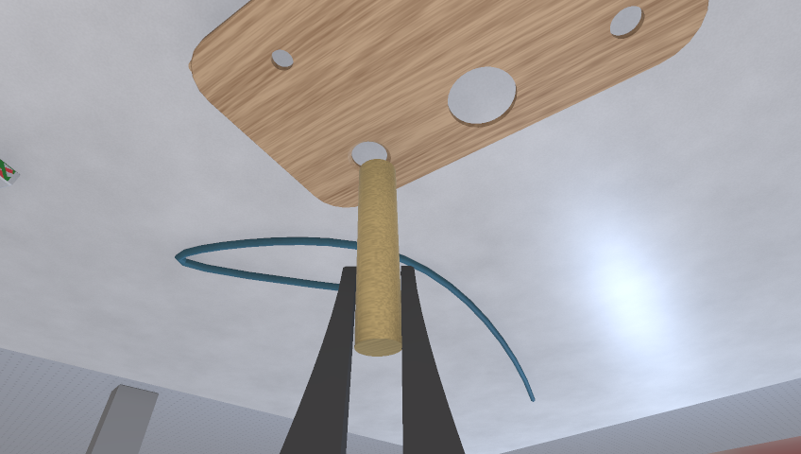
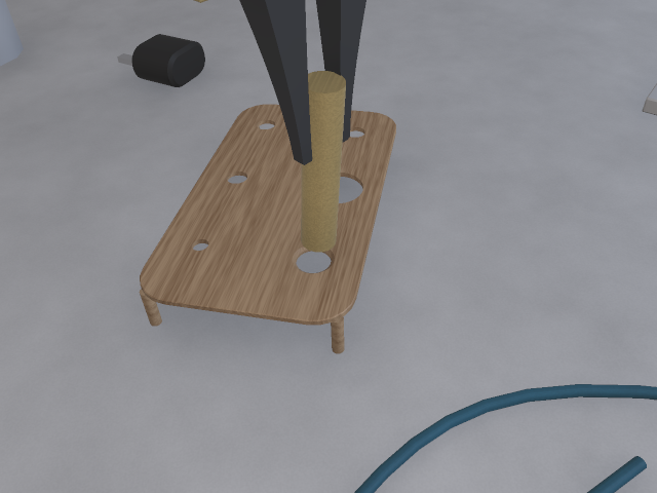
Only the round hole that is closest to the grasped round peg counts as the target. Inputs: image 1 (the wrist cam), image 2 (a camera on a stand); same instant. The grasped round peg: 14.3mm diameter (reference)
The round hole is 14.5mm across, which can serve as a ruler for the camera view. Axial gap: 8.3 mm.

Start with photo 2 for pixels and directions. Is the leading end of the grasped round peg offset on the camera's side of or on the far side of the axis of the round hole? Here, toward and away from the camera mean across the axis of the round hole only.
Far side

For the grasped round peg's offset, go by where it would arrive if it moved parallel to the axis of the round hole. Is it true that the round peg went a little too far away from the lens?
Yes

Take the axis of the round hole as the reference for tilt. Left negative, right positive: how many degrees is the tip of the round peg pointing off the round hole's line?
-4°

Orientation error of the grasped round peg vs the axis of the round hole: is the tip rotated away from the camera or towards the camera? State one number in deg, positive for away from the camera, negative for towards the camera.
3

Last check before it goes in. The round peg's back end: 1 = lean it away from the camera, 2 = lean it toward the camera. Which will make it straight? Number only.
1
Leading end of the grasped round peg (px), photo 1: (377, 172)
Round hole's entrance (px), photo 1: (369, 157)
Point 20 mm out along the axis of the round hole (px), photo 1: (367, 192)
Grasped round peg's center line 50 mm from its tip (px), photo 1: (378, 284)
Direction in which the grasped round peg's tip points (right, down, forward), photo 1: [-0.04, -0.80, 0.59]
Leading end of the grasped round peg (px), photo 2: (318, 239)
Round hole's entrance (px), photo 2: (313, 258)
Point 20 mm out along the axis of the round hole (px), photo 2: (310, 221)
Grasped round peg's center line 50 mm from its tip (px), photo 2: (322, 136)
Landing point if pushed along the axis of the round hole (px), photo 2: (319, 254)
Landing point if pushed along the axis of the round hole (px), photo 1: (377, 158)

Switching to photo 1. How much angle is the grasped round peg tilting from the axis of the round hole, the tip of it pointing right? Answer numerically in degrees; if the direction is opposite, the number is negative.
-1
